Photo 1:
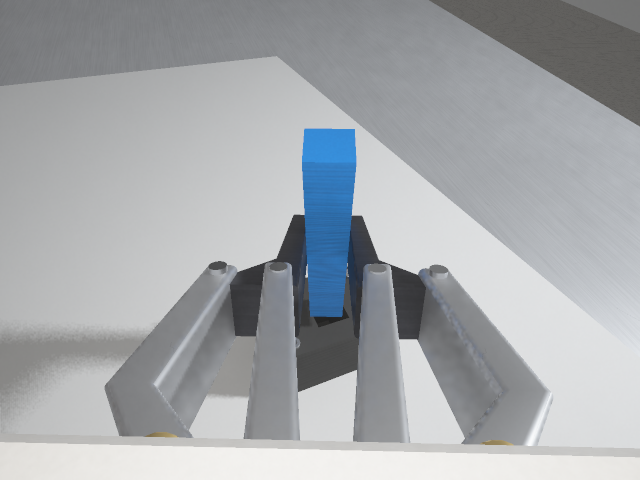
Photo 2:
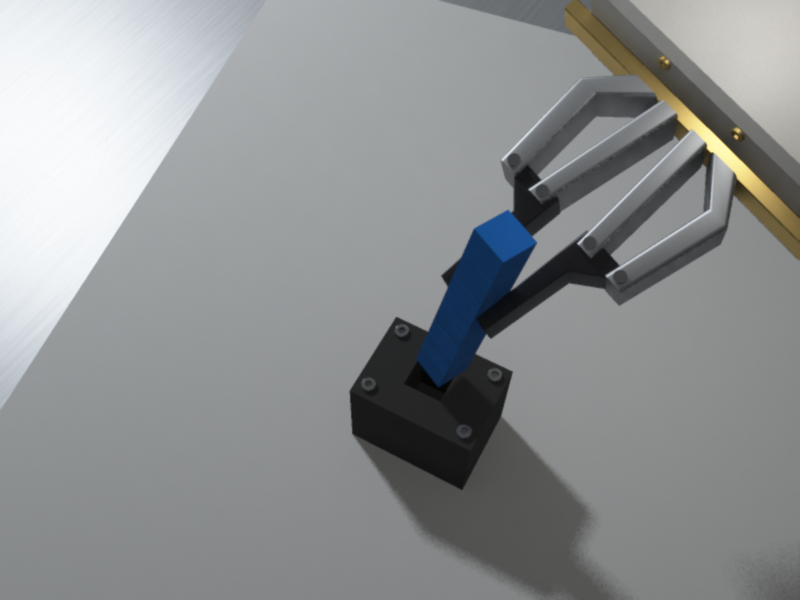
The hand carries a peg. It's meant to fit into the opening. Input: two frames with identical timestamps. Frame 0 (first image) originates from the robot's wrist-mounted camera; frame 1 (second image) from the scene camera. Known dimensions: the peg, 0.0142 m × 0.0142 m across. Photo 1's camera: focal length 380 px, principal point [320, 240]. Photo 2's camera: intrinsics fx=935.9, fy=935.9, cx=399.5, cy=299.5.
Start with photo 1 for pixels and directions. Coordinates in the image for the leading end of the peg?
[326, 302]
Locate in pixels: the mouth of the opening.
[327, 308]
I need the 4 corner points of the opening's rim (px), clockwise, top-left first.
[305, 300], [335, 291], [349, 317], [318, 327]
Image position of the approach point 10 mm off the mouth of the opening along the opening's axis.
[330, 296]
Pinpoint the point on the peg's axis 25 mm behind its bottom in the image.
[326, 272]
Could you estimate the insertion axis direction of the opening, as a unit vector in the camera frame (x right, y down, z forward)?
[-0.12, 0.69, 0.71]
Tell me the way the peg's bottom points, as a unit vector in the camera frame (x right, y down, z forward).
[0.00, 0.61, 0.79]
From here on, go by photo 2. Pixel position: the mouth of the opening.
[431, 376]
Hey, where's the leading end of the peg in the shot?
[441, 364]
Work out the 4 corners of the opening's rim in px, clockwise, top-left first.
[422, 352], [458, 369], [440, 401], [403, 383]
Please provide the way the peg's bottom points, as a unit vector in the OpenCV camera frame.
[-0.18, 0.50, 0.85]
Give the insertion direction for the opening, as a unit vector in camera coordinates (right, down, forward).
[-0.02, 0.53, 0.85]
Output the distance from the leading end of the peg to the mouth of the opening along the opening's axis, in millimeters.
10
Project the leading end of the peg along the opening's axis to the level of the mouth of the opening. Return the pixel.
[440, 375]
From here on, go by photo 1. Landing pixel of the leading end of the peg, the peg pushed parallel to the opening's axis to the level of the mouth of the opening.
[323, 314]
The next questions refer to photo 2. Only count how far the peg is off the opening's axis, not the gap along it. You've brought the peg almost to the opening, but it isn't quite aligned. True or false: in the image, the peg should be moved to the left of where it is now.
True
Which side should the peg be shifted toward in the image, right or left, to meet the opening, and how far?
Left, 3 mm
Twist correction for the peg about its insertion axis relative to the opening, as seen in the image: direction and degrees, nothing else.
counterclockwise 24.5°
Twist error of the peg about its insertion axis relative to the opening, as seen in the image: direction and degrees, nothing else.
clockwise 24.5°
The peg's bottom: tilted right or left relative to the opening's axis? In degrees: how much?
9.6° left
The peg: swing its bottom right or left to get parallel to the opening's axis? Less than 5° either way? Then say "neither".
right
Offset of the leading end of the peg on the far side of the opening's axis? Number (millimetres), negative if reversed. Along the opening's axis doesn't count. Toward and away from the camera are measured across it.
1
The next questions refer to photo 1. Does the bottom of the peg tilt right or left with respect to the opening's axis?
right
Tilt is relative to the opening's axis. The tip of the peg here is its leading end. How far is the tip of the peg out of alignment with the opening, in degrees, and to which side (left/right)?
5.3 degrees, right
